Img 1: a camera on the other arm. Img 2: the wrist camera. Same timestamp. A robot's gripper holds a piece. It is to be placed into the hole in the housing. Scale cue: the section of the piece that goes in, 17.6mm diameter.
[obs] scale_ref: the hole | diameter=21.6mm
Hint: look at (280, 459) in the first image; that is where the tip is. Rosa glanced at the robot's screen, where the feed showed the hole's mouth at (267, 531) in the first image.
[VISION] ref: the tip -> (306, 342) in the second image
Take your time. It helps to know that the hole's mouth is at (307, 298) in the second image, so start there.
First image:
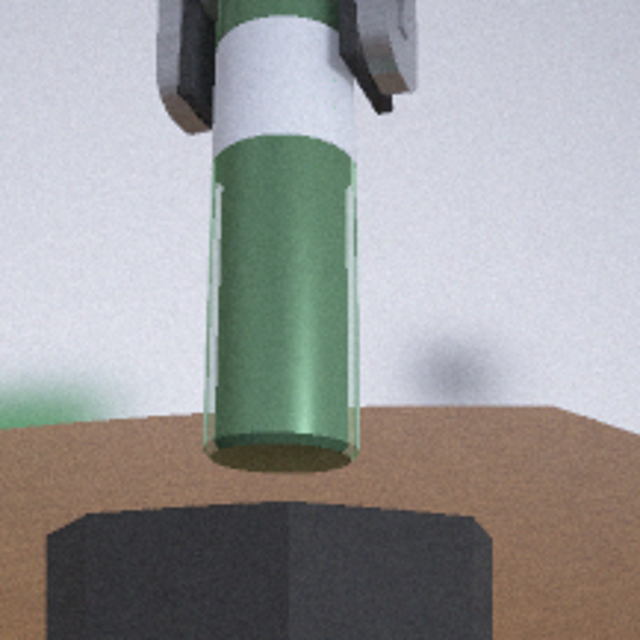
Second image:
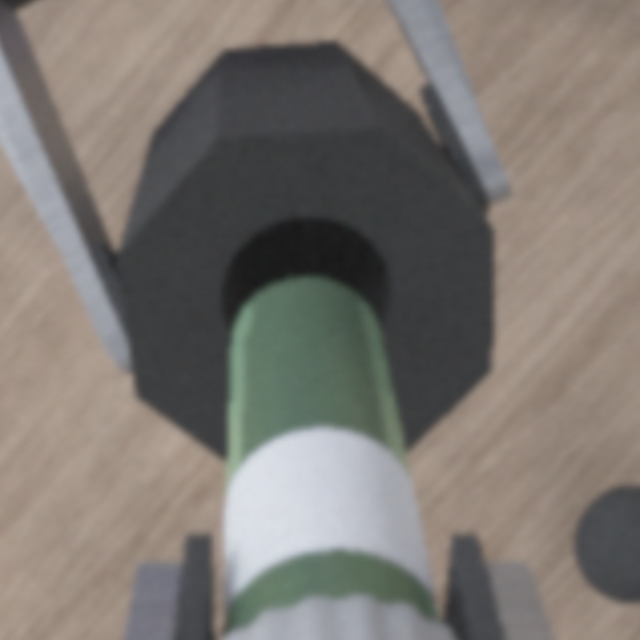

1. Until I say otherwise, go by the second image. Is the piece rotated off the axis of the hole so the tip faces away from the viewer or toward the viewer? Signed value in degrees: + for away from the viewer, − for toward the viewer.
-1.7
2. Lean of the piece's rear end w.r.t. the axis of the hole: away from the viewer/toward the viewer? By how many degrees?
away, 1.7°
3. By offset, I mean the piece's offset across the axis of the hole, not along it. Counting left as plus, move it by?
-0.9 mm
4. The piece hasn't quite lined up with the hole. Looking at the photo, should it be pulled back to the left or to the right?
It should be pulled back to the right.
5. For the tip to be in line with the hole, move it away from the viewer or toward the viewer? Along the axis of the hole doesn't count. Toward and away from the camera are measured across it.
toward
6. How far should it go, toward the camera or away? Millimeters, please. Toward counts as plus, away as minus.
+2.3 mm
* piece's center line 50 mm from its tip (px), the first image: (284, 91)
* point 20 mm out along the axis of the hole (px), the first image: (266, 355)
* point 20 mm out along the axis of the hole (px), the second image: (316, 363)
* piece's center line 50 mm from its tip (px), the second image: (328, 594)
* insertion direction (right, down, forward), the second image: [-0.03, -0.53, 0.85]
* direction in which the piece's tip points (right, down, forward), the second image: [-0.02, -0.55, 0.83]
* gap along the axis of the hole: 8.4 mm
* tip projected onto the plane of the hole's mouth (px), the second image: (302, 316)
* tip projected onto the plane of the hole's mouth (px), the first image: (281, 533)
